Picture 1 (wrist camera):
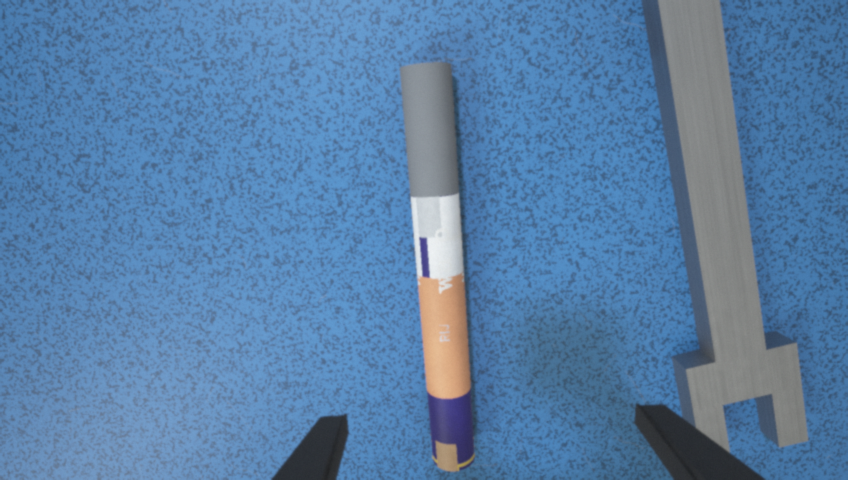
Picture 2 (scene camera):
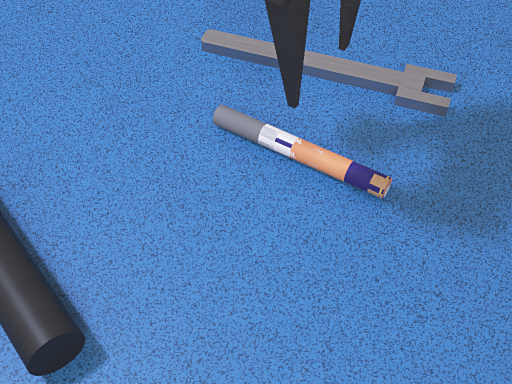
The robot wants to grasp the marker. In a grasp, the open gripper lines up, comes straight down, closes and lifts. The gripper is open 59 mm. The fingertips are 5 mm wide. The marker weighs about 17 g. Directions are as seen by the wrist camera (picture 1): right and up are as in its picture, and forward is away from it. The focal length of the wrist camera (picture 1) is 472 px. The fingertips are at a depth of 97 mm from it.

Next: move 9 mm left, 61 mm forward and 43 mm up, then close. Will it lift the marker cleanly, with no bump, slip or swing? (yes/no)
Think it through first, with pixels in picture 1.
Open fingertips: [351, 224] and [526, 217]
Their height above the table: 8 mm
Way in: clear.
The fingers overlap it by 8 mm from their tips.
Width at the pads: 15 mm
Once gripped, the pads press on it head-on.
Weight: about 17 g
Center of mass: [440, 278], 20 mm horizontally from the middle of where it's gripped
The pads can hold that.
Answer: yes
